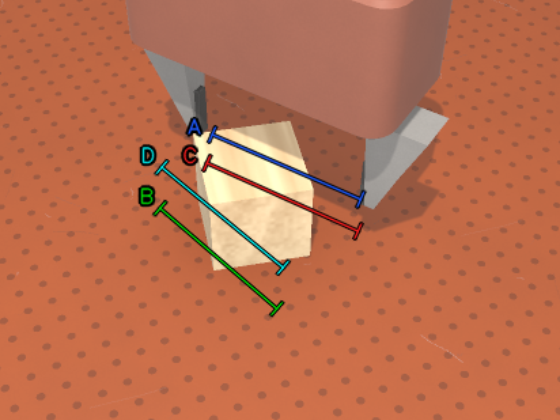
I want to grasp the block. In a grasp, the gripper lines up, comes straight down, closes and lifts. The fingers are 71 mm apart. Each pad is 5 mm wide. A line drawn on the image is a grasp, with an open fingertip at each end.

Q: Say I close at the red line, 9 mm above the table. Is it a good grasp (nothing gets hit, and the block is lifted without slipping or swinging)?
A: No
